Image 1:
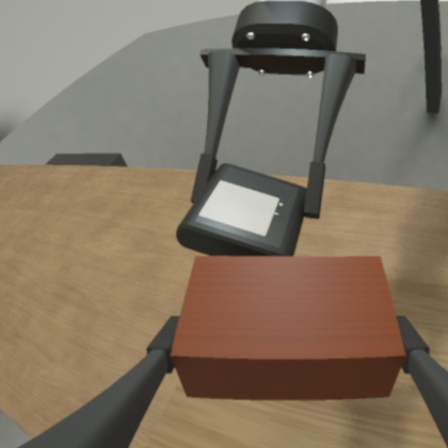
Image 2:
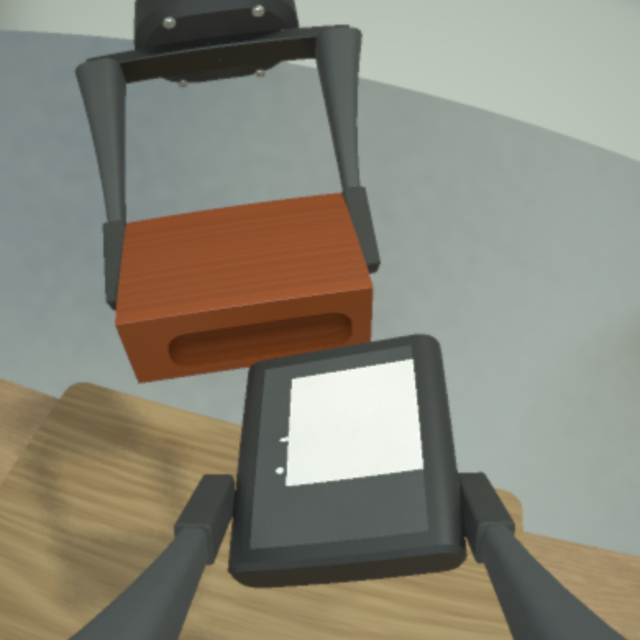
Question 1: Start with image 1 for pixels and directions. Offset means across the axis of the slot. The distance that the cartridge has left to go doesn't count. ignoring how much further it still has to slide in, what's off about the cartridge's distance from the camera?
it's too close
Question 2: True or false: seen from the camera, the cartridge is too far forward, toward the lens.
True
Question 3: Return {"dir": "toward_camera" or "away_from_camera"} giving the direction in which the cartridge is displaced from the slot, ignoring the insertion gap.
{"dir": "toward_camera"}
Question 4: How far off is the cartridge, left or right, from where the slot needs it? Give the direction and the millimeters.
23.0 mm left
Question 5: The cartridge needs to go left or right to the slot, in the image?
Right
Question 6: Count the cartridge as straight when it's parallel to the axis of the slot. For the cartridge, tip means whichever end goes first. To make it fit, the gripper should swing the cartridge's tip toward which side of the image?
Right
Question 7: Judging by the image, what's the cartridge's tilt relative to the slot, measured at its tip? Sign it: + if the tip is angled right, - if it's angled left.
-10°
